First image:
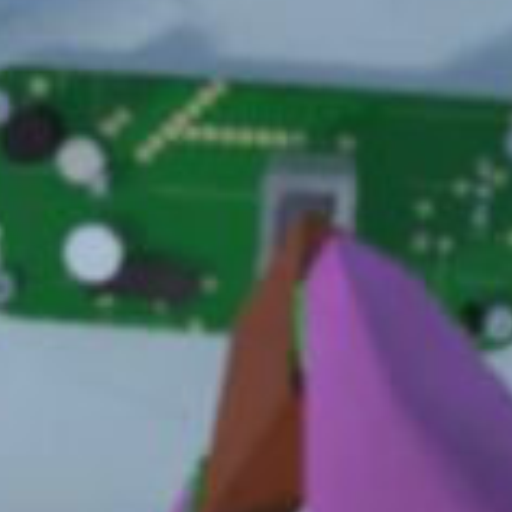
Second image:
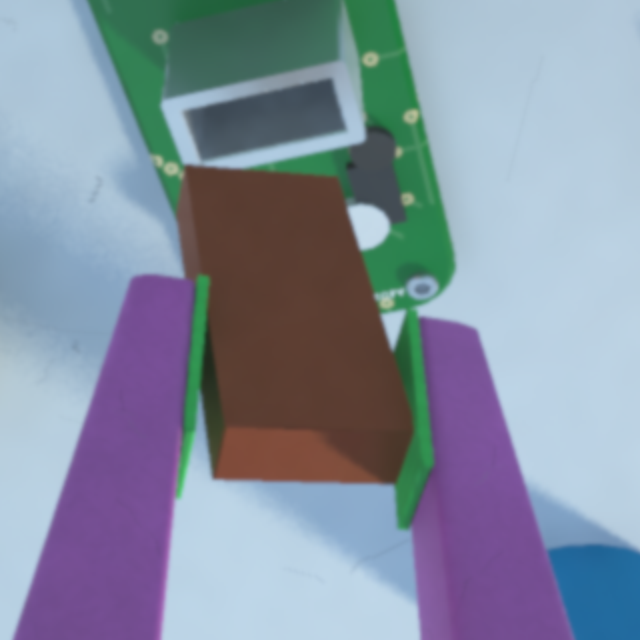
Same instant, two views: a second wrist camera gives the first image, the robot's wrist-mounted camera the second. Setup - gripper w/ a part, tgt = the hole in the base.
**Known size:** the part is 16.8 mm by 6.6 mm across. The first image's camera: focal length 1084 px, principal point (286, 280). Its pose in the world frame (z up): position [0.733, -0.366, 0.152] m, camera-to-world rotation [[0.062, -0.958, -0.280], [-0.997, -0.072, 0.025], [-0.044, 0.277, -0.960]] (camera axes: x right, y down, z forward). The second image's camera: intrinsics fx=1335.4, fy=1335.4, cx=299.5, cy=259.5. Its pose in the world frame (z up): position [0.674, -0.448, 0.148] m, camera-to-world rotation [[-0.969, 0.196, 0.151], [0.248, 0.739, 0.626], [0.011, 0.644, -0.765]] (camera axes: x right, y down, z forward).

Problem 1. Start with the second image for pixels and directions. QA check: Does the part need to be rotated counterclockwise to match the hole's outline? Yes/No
Yes
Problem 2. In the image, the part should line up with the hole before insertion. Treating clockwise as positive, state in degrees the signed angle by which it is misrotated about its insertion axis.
+26°
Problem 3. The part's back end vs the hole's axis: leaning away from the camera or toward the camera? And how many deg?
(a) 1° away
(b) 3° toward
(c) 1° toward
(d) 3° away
b
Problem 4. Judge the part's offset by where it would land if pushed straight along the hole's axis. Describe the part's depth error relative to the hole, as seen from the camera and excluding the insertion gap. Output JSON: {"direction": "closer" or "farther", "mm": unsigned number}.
{"direction": "farther", "mm": 1}
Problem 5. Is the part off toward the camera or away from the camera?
away from the camera
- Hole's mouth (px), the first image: (304, 260)
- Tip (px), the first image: (293, 279)
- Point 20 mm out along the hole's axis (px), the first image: (299, 309)
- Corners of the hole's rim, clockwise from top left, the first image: (279, 189), (339, 193), (328, 329), (271, 325)
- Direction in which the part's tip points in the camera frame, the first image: [0.05, -0.42, 0.91]
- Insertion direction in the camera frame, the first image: [0.04, -0.28, 0.96]
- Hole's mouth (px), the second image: (264, 121)
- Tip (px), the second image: (256, 194)
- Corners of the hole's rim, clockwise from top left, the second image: (181, 111), (331, 78), (345, 131), (200, 162)
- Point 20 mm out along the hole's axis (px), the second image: (262, 230)
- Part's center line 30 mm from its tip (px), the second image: (298, 380)
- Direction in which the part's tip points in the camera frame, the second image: [-0.15, -0.60, 0.78]
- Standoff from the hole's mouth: 12 mm
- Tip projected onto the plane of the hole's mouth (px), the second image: (258, 130)
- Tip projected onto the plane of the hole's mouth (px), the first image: (296, 252)
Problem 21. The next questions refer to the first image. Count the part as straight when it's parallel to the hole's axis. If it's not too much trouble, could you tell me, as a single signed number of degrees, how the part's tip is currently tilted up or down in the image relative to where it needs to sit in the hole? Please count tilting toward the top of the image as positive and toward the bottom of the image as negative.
+8°
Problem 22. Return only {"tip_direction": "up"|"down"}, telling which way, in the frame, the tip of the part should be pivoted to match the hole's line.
{"tip_direction": "down"}
